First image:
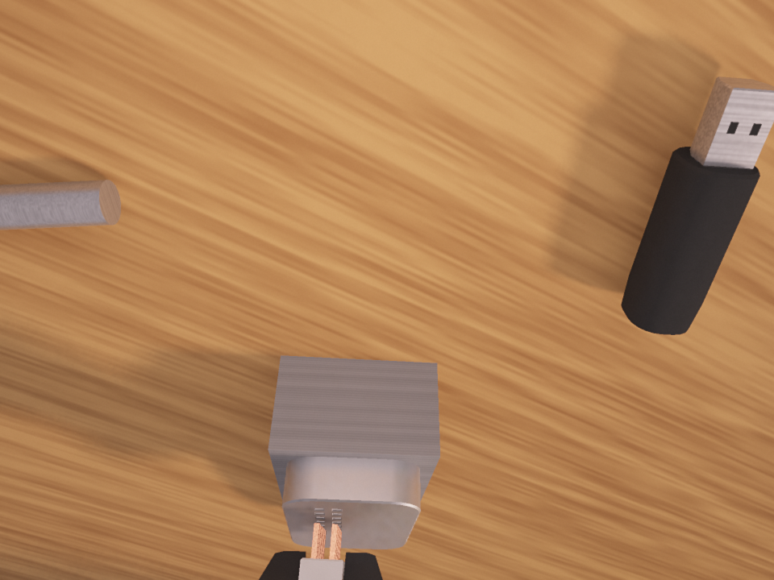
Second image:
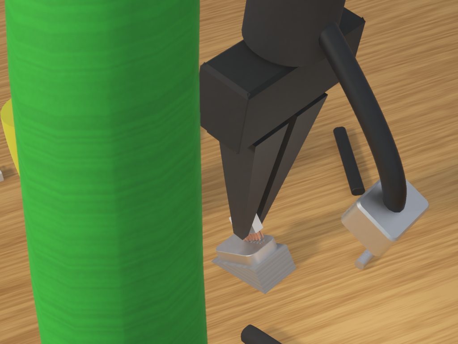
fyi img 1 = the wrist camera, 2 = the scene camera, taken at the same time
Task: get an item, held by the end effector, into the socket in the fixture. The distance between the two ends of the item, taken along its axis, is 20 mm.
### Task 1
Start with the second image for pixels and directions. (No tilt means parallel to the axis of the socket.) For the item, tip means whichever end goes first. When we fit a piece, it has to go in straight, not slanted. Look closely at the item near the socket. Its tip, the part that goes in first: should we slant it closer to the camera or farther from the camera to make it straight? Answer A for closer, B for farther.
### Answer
B

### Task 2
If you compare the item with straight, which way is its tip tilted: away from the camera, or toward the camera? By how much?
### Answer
Toward the camera, 7 degrees

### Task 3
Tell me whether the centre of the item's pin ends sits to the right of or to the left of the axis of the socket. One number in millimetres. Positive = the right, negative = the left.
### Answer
-0.1

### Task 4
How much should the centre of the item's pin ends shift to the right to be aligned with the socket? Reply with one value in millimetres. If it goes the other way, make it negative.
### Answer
0.1

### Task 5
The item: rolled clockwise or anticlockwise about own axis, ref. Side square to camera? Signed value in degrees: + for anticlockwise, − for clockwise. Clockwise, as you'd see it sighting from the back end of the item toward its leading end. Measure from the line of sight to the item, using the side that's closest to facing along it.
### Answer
35

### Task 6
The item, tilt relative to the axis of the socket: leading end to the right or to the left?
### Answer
Right

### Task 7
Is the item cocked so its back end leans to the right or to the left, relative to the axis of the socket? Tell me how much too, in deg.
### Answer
Left, 3 degrees
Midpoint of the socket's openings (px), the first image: (328, 520)
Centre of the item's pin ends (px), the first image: (329, 527)
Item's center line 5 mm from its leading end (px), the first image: (326, 554)
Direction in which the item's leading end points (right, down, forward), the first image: [0.05, -0.89, 0.45]
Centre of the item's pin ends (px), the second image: (253, 239)
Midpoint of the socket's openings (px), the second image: (254, 240)
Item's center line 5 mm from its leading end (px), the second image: (250, 233)
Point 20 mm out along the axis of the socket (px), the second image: (244, 216)
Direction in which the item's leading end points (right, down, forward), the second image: [0.42, 0.88, 0.21]
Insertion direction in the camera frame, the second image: [0.36, 0.87, 0.33]
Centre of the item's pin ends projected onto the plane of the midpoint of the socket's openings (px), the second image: (254, 240)
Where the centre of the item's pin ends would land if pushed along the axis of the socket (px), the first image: (329, 520)
